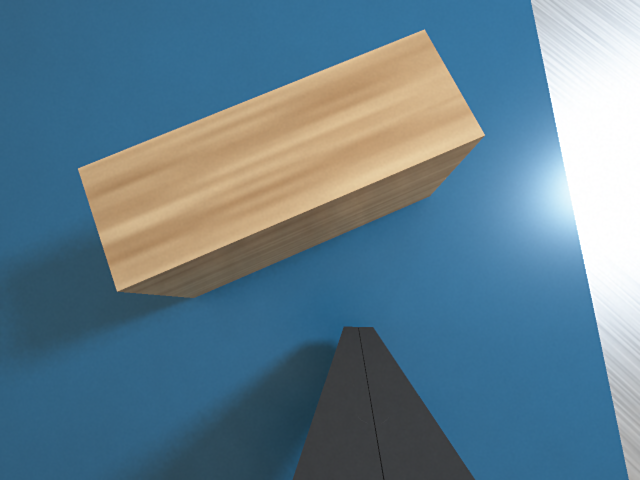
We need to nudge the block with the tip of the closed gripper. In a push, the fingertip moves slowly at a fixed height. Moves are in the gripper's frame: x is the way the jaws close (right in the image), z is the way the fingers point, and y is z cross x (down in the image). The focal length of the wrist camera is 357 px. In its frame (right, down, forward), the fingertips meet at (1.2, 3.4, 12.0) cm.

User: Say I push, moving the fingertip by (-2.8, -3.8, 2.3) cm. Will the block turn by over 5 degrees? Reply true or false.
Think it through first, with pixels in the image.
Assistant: The push goes from (357, 342) to (276, 213).
In the image, it goes mostly up.
The center of mass is at (290, 185). Projected to the push's height, it's at (295, 200).
The push's line passes left of the center of mass.
Pushing up, left of the center of mass, turns it clockwise.
Answer: true

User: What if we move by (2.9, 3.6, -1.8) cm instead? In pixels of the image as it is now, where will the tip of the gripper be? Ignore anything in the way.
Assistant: (449, 471)

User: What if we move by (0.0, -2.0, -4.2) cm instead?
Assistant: (376, 387)

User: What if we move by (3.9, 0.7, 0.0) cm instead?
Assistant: (472, 359)
